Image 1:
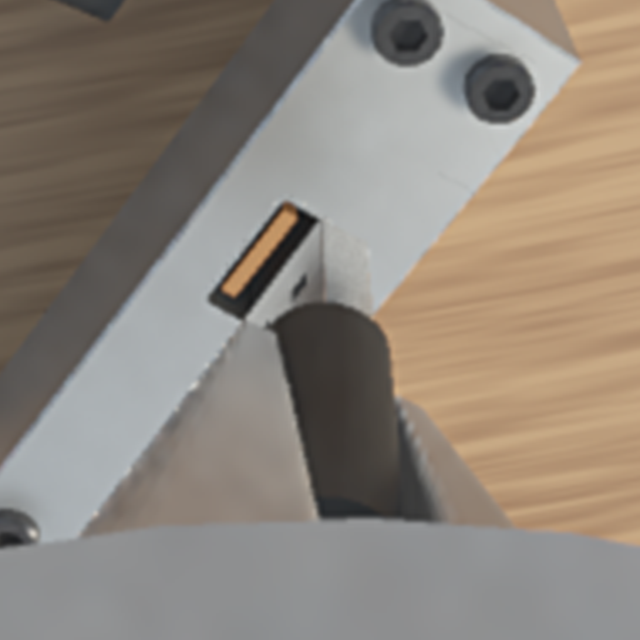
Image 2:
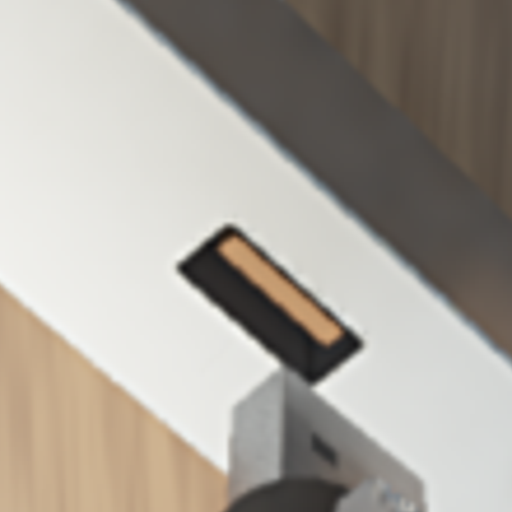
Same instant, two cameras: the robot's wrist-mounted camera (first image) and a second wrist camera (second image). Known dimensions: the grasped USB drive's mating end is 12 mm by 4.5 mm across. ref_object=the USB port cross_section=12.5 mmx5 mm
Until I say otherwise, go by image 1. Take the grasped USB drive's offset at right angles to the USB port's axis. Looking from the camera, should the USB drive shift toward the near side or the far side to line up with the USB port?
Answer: Far side
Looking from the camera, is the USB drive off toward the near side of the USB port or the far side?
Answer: Near side
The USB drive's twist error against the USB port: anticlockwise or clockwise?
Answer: The twist error is anticlockwise.
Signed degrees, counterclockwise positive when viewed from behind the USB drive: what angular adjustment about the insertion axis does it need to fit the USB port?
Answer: -2
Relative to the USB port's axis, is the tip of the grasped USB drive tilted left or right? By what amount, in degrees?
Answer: right, 1°
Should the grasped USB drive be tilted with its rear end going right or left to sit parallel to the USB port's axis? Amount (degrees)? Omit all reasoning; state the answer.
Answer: right, 1°
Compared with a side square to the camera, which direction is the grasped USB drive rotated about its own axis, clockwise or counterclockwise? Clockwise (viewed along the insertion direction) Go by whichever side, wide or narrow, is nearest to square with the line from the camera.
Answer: clockwise
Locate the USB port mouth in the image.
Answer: [267, 263]
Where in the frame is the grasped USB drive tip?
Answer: [304, 282]
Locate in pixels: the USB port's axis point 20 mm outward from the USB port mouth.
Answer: [270, 400]
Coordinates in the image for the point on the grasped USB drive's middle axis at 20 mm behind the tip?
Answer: [307, 440]
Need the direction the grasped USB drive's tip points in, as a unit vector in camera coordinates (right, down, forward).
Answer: [0.01, -0.41, 0.91]
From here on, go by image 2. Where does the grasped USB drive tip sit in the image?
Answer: [328, 444]
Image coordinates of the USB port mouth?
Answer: [271, 306]
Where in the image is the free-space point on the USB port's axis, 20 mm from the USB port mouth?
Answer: [277, 505]
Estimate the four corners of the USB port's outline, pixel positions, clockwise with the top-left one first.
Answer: [169, 267], [229, 218], [370, 344], [310, 390]
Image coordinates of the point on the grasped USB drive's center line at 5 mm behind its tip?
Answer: [329, 494]
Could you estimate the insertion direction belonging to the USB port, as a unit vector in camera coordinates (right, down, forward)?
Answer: [-0.02, -0.44, 0.90]
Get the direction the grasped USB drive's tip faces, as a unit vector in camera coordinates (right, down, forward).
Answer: [0.01, -0.41, 0.91]
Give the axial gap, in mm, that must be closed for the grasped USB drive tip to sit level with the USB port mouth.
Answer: 9.4 mm
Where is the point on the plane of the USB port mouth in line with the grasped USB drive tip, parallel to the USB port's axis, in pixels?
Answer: [323, 356]
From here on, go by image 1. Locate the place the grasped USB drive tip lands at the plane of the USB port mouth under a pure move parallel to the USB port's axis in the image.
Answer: [301, 224]
